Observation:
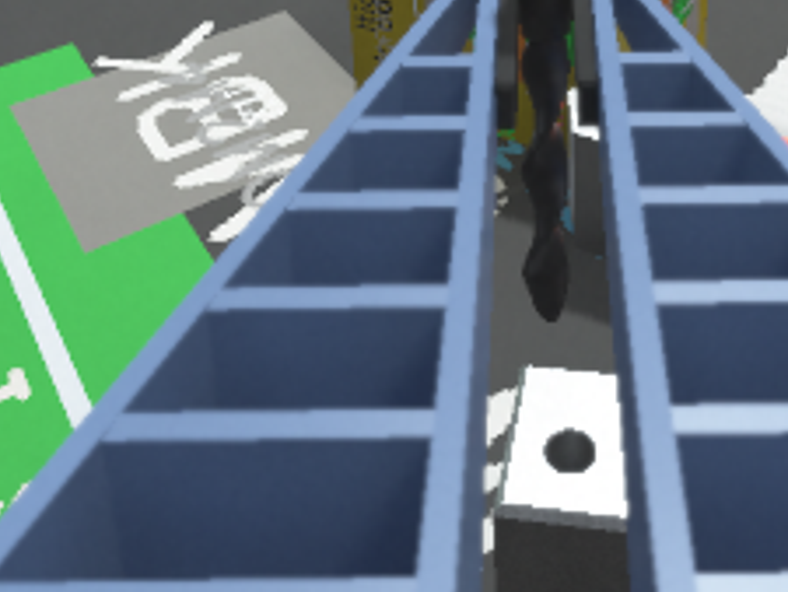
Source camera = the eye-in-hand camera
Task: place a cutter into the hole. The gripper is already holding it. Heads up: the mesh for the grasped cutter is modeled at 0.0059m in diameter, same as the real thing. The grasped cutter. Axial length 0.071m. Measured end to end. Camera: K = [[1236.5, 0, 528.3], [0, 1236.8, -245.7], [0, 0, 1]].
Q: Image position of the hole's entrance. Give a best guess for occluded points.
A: x=570, y=451
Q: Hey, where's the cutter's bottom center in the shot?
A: x=545, y=307
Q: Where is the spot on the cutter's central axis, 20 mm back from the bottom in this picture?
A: x=545, y=173
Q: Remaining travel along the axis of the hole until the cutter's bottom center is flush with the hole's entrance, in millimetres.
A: 24.8 mm
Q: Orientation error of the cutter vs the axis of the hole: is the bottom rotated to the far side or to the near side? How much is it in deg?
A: 1° to the near side
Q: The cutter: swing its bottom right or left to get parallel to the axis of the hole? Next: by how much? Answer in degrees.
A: 1° right
